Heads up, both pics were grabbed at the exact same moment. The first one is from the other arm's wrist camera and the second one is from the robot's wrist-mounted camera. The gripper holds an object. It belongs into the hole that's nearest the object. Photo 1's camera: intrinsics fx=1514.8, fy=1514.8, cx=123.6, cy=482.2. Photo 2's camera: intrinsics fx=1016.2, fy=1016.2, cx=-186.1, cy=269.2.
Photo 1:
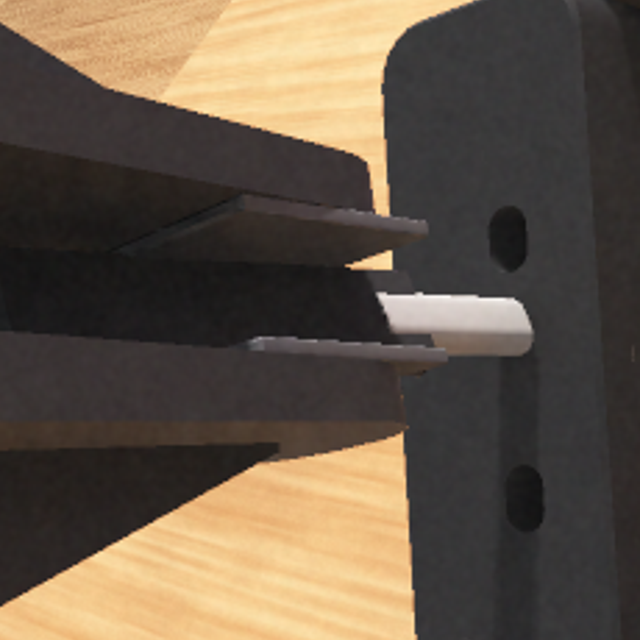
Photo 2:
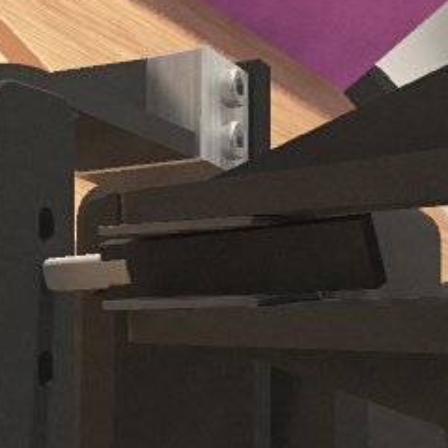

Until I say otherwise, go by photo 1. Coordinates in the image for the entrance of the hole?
(507, 239)
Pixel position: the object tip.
(516, 327)
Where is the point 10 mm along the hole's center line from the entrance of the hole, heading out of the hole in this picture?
(401, 224)
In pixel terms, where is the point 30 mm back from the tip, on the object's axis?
(89, 311)
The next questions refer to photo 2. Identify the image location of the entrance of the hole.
(46, 225)
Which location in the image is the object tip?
(51, 274)
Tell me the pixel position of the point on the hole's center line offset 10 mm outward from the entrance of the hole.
(126, 217)
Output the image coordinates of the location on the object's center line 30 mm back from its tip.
(311, 255)
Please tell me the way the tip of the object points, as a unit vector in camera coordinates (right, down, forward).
[-0.55, 0.06, 0.83]
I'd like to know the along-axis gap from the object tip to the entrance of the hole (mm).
0.3 mm
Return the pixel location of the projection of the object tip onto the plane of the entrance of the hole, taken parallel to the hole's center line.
(48, 274)
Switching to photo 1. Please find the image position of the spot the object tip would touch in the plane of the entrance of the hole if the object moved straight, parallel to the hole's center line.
(519, 327)
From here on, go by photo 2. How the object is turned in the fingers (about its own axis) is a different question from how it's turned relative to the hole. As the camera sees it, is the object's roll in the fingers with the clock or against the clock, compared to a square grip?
against the clock
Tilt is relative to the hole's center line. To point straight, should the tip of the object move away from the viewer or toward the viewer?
toward
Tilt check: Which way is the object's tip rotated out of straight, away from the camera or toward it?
The tip is rotated 8° away from the camera.
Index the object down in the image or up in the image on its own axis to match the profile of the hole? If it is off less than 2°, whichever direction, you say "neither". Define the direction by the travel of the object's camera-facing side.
up
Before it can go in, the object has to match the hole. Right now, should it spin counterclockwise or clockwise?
clockwise
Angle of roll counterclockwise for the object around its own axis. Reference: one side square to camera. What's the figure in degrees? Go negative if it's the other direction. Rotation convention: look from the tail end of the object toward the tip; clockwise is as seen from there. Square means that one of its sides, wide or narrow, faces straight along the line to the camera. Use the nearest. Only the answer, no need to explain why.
+16
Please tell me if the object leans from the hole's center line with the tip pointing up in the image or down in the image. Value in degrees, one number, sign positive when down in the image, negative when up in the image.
+1
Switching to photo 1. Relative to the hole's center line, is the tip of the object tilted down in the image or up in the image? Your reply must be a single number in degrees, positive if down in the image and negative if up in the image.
-2
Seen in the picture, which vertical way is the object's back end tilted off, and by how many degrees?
Down, 2°
